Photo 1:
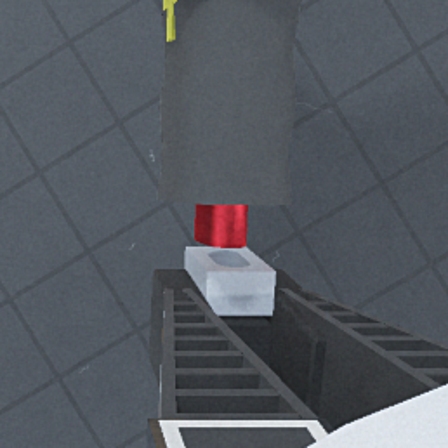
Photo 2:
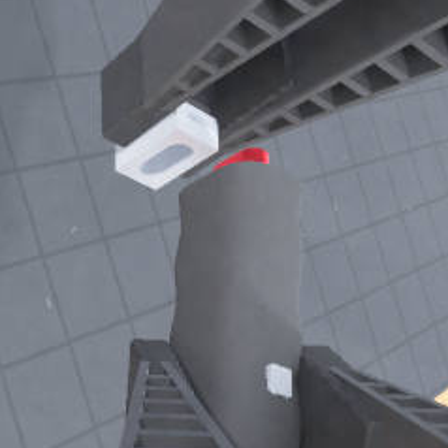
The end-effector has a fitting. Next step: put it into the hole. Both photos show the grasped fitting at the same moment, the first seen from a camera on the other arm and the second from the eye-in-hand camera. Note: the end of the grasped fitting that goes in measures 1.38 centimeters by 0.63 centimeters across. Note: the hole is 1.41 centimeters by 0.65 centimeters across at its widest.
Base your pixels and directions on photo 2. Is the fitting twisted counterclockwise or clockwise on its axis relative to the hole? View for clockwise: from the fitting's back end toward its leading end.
counterclockwise
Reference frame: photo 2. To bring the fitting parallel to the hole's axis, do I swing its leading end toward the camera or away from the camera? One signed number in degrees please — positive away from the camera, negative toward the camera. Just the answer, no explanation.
4
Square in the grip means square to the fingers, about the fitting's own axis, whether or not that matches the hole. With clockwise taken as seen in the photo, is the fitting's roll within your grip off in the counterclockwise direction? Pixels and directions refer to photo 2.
No
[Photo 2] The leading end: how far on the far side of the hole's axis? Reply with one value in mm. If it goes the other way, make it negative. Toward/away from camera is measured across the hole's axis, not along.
-6.4
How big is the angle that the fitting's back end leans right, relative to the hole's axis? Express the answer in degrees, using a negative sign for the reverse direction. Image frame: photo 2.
-5
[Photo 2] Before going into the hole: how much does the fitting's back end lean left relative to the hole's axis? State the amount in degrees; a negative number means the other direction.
5
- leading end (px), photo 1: [219, 243]
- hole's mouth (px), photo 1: [227, 258]
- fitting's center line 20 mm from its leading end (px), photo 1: [223, 127]
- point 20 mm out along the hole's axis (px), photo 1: [233, 156]
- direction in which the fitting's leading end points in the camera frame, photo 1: [-0.01, 0.99, 0.10]
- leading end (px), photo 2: [240, 162]
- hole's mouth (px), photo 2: [165, 160]
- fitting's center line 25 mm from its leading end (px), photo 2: [236, 270]
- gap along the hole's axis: 6.6 mm
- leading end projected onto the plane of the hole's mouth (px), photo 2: [238, 136]
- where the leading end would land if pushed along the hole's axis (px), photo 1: [217, 280]
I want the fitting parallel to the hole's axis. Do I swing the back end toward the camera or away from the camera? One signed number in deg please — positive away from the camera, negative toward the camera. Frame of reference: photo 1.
-7
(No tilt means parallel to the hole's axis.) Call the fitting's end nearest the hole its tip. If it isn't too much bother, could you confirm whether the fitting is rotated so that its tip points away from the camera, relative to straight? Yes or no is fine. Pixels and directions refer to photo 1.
No
